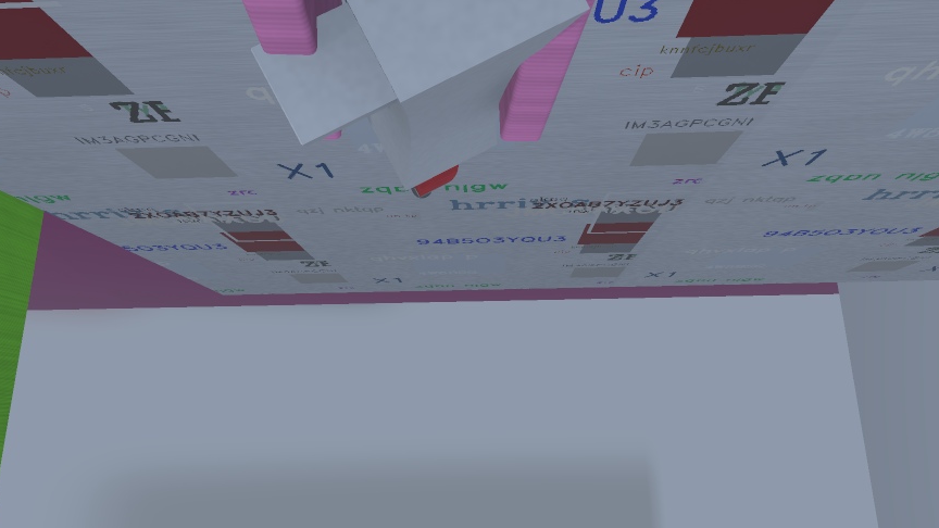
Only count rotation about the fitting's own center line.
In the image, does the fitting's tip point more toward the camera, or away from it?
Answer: away

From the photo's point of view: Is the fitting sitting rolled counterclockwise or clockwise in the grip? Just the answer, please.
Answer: counterclockwise

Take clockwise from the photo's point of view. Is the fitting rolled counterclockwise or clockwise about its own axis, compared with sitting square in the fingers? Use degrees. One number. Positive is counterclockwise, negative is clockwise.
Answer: 27
